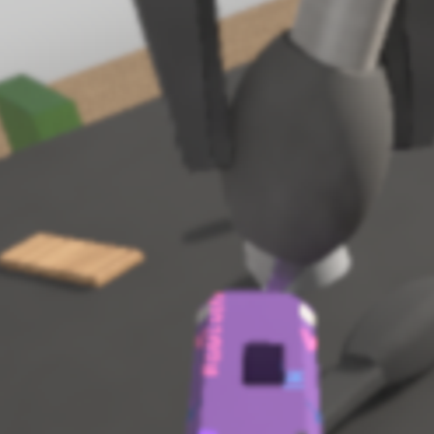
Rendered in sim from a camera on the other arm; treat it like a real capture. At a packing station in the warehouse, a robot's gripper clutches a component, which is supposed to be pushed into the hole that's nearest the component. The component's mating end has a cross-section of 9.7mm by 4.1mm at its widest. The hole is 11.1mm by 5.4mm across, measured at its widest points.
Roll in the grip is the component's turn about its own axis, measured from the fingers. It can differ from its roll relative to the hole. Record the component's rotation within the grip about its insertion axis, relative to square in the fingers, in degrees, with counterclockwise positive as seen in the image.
+10.7°
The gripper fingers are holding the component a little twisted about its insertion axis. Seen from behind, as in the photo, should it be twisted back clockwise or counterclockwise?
Clockwise
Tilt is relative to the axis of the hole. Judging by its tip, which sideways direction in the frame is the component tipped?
Left
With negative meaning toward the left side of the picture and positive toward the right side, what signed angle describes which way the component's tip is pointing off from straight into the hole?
-13.6°
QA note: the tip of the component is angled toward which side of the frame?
Left
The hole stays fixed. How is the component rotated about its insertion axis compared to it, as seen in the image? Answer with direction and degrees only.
counterclockwise 21.7 degrees
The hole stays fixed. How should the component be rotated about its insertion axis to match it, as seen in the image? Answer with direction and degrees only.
clockwise 21.7 degrees
